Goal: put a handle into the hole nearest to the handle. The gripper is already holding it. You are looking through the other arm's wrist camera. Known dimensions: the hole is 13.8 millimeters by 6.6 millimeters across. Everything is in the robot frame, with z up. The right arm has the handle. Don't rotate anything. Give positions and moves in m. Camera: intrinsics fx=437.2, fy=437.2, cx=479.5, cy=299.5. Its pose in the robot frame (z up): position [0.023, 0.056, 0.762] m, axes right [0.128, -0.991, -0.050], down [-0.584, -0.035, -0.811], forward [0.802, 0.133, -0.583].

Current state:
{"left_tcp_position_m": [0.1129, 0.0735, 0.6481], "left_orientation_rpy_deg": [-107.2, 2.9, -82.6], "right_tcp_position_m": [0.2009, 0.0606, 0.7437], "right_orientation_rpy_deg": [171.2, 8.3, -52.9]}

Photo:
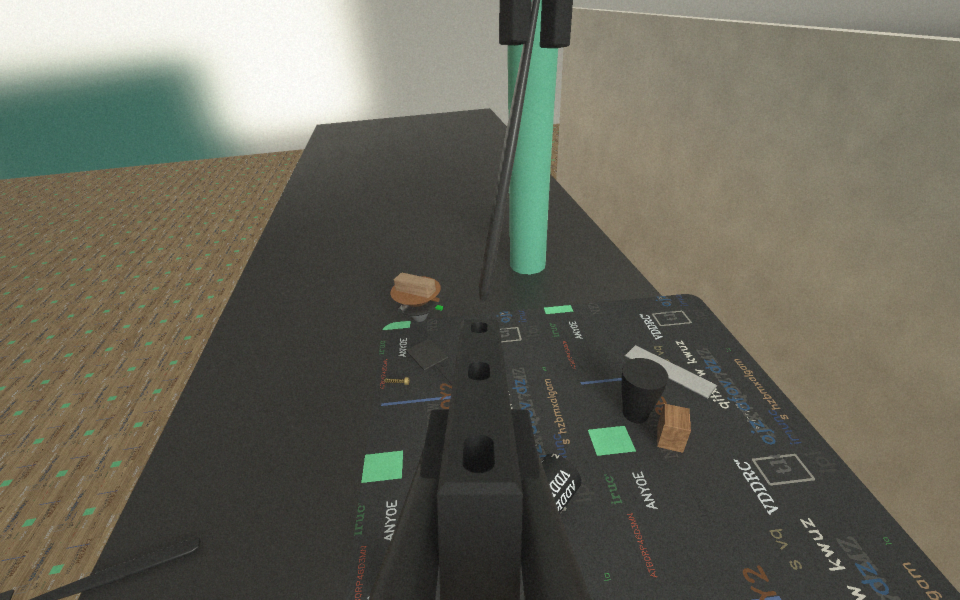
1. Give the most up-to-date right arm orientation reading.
[171.2, 8.3, -52.9]
